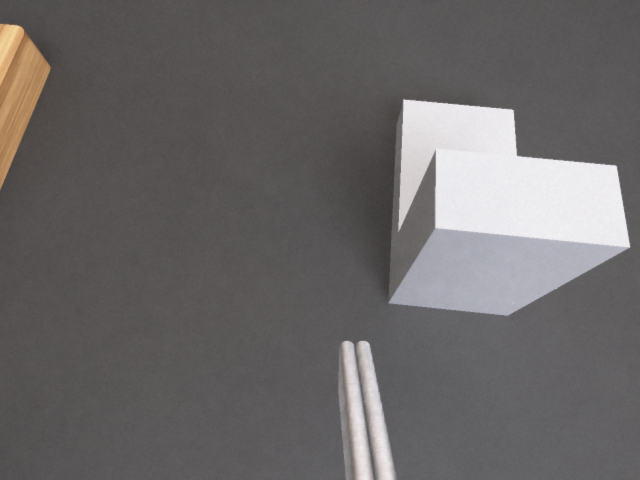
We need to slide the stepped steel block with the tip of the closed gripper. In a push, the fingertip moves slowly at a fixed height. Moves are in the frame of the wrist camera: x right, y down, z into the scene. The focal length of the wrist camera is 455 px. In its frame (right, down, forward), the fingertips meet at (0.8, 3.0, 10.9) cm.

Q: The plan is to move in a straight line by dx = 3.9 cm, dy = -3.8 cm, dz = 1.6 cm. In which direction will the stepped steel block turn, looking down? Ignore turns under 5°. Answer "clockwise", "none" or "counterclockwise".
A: none
